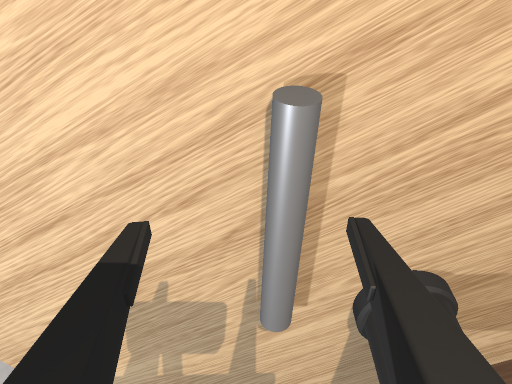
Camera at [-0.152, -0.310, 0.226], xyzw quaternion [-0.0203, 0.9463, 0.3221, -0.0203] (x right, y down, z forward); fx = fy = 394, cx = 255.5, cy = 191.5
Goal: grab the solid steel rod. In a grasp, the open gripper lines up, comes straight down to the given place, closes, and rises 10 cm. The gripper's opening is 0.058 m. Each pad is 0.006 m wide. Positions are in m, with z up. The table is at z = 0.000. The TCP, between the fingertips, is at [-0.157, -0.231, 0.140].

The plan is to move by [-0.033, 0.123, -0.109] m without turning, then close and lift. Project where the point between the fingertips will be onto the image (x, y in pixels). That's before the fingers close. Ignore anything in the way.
[286, 250]

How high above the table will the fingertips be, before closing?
0.031 m

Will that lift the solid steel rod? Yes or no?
No
